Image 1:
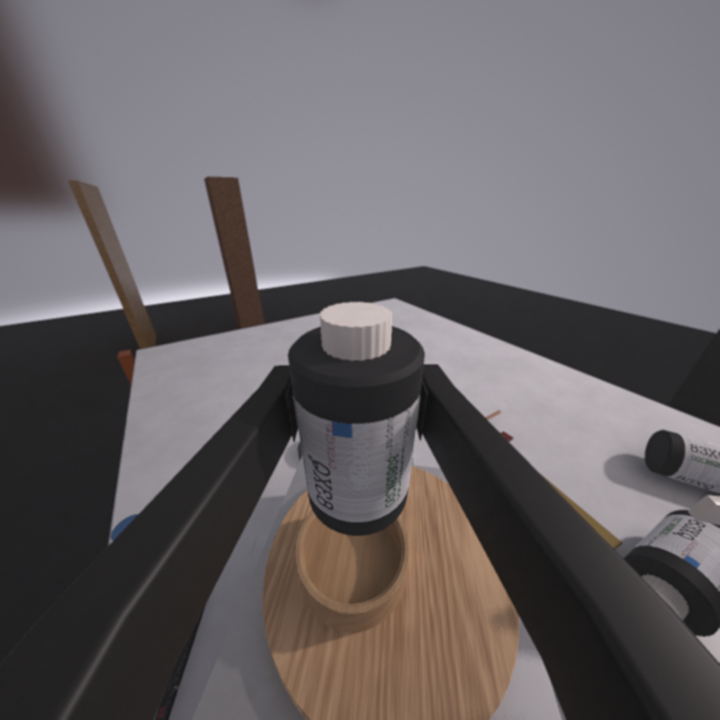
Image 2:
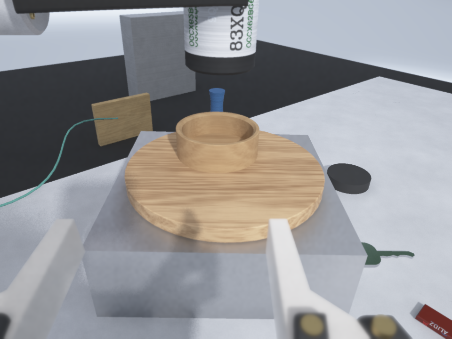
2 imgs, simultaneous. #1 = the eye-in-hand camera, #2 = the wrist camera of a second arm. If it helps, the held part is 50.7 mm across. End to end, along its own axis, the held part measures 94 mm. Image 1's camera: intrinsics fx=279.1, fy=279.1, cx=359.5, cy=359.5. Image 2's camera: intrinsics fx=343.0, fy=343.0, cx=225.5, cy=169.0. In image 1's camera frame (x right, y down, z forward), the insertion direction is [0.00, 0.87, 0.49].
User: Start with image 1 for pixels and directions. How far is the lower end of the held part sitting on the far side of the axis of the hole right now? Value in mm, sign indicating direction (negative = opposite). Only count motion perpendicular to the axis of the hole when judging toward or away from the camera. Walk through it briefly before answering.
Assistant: Image 1: bottom at (357, 487), hole at (352, 541)
Image 2: bottom at (220, 66), hole at (217, 126)
Let g be the gap along the axis, d the offset away from image 1's camera, and s the offset to the right in image 1
s ≈ 3.5 mm
In image 1 it looks 23.2 mm out along the axis: 0.47 g + 0.88 d - 0.02 s = 23.2
In image 2 it looks 43.7 mm out along the axis: 0.92 g + 0.07 d - 0.39 s = 43.7
Solving: g = 49.0 mm, d = 0.3 mm
Answer: 0.3

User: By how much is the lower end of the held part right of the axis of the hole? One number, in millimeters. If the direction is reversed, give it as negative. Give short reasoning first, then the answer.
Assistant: Bottom at (357, 487), hole at (352, 541)
Gap along the axis ≈ 49.1 mm
Pushed straight in, it lands at (358, 540)
Its miss has a component of 5.8 px right
Scale that way ≈ 1.66 px/mm
Offset = 5.8 / 1.66 = 3.5 mm
Answer: 3.5
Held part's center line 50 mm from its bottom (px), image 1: (357, 411)
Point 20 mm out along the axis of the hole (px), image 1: (351, 521)
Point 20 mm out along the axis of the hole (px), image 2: (218, 103)
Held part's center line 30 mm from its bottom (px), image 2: (220, 22)
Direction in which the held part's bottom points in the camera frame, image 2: [-0.03, 0.86, 0.51]
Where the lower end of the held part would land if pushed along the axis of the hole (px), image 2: (218, 128)

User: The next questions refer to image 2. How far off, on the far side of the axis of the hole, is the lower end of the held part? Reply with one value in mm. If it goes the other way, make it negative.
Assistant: -3.4

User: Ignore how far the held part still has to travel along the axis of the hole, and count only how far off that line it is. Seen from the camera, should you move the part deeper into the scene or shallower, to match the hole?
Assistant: Deeper
